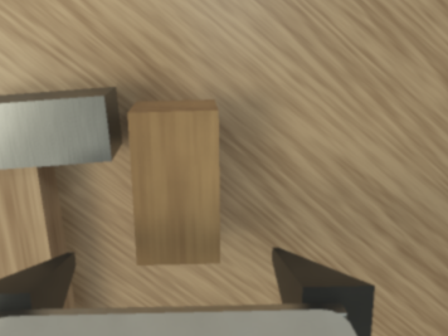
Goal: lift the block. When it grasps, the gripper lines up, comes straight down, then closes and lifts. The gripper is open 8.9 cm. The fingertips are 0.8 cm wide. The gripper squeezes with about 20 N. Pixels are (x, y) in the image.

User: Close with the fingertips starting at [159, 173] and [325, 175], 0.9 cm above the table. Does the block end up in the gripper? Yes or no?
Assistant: No
